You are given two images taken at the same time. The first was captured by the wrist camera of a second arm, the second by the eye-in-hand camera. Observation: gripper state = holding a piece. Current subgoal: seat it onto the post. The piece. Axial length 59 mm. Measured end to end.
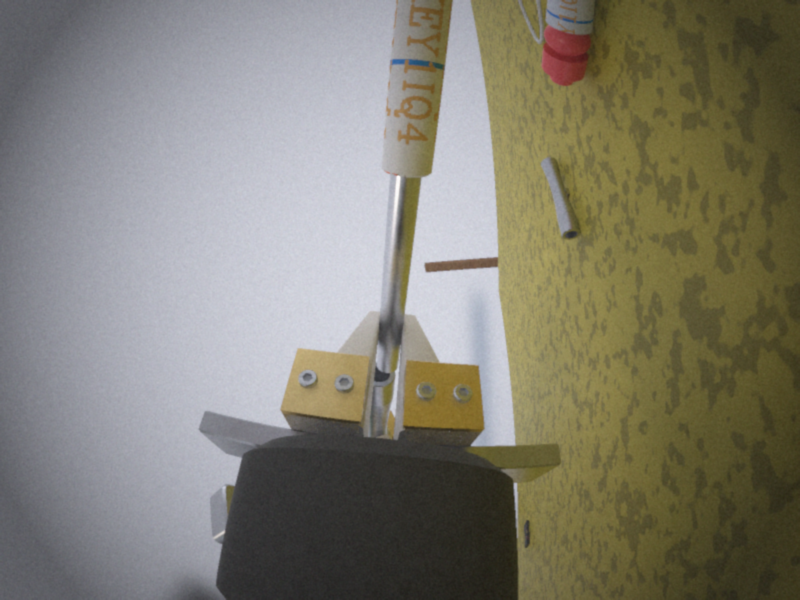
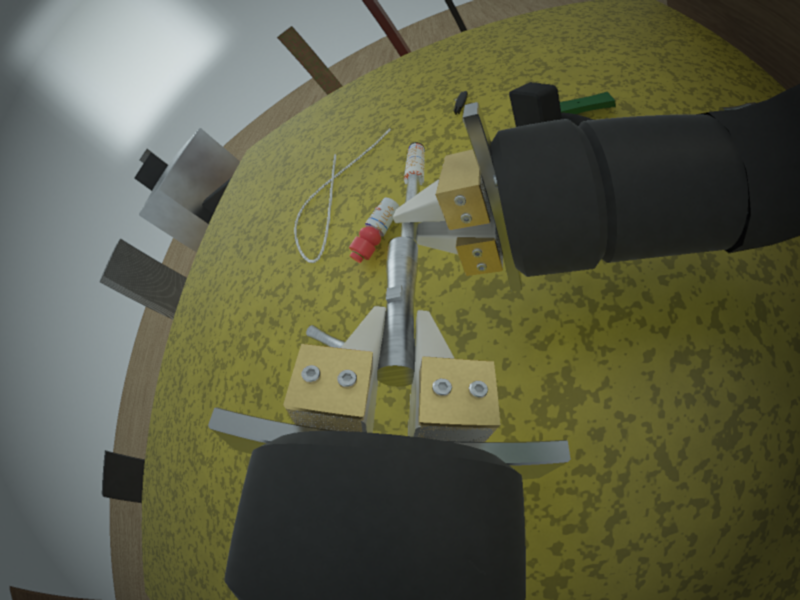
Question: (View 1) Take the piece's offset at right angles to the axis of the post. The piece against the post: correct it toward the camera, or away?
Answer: toward the camera
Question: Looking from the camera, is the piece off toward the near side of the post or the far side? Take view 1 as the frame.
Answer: Far side
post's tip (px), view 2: (408, 243)
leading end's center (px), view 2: (403, 248)
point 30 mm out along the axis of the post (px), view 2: (404, 293)
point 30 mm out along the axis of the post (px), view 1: (383, 411)
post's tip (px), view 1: (387, 364)
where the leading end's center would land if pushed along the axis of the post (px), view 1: (380, 362)
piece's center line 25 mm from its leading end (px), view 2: (400, 291)
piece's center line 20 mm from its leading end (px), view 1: (377, 405)
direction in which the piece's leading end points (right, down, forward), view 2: [0.04, -0.72, 0.69]
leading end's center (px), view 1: (379, 373)
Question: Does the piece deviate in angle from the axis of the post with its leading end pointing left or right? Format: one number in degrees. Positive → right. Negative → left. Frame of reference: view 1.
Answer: -1
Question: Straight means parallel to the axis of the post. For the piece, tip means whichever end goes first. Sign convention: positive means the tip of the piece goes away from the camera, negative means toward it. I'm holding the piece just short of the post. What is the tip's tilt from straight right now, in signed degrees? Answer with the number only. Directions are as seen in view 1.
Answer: 2
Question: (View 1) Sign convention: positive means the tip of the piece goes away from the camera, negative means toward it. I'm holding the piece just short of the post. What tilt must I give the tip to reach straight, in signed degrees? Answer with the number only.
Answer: -2
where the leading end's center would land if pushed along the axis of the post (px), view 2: (404, 239)
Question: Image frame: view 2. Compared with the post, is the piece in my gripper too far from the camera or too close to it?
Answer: It's too close to the camera.
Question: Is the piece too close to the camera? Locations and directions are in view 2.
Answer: Yes.
